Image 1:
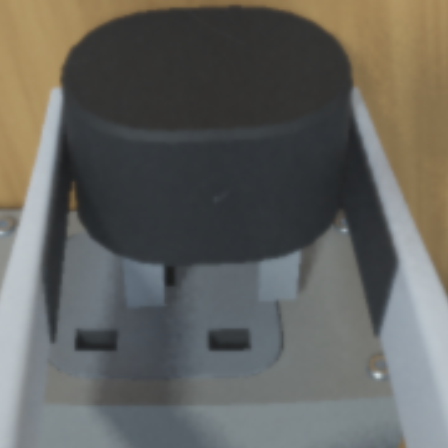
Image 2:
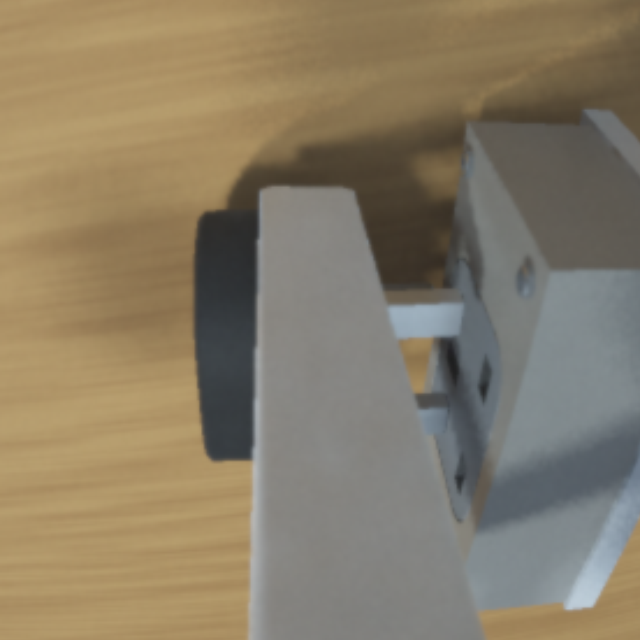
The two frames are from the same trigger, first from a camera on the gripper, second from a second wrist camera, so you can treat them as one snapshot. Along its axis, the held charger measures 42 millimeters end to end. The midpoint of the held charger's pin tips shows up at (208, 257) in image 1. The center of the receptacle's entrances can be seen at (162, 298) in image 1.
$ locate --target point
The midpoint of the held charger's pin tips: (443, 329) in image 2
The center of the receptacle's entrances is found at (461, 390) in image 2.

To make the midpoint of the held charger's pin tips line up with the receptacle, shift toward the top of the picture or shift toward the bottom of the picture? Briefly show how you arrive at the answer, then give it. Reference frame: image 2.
Leading end at (443, 329), receptacle at (461, 390)
Gap along the axis ≈ 3.2 mm
Pushed straight in, it lands at (460, 329)
Its miss has a component of 61.7 px toward the top of the picture
Scale that way ≈ 5.72 px/mm
Offset = 61.7 / 5.72 = 10.8 mm
Answer: Down
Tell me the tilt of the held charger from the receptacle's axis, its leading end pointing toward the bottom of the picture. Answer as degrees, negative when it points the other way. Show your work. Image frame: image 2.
Leading end at (443, 329)
30 mm back along its center line: (271, 336)
If it were straight, that would be at (271, 330)
The difference has a component of 6.3 px toward the bottom of the picture
At about 5.84 px/mm, that's 6.3 / 5.84 = 1.1 mm
Its back end leans asin(1.1 / 30) = 2° that way, so its leading end points toward the top of the picture
Answer: -2
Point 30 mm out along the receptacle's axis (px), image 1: (163, 167)
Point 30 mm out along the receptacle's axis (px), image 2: (289, 393)
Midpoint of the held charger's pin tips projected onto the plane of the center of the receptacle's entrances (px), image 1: (207, 269)
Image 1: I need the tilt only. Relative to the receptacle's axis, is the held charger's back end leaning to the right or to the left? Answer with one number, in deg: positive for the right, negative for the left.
-3
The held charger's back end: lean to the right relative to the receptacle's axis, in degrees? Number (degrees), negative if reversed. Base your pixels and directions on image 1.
-3
